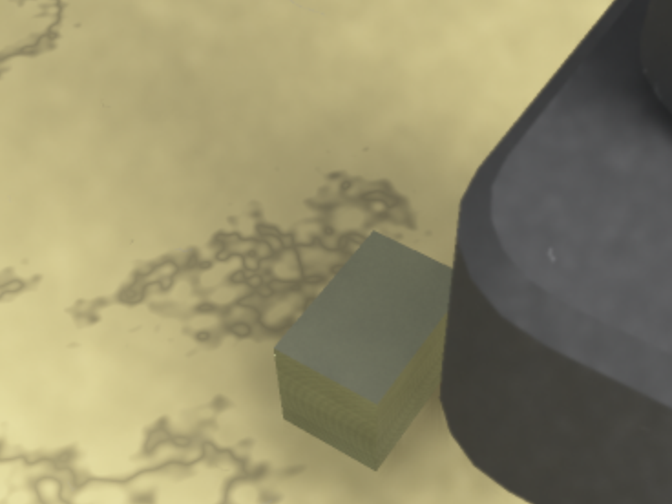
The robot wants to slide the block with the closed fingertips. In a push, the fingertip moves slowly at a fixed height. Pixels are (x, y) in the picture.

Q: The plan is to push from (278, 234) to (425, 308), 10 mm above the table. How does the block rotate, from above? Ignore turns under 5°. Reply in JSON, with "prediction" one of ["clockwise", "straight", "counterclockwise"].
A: {"prediction": "clockwise"}

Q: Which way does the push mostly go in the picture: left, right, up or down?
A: right
